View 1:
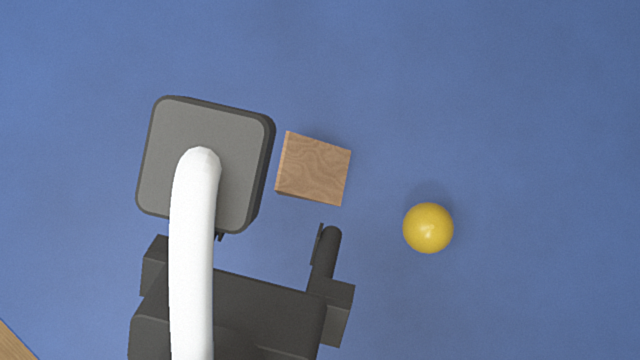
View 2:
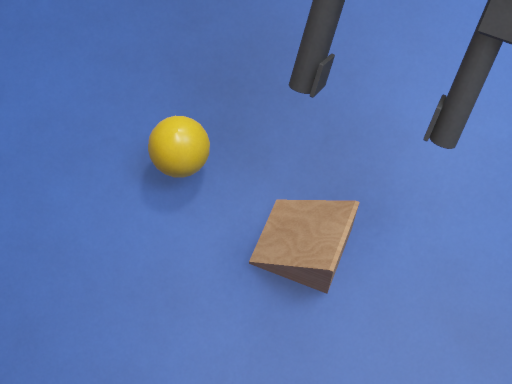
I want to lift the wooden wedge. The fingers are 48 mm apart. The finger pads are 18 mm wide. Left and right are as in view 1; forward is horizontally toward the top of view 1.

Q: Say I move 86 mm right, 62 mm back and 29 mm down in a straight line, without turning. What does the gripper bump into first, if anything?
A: Nothing
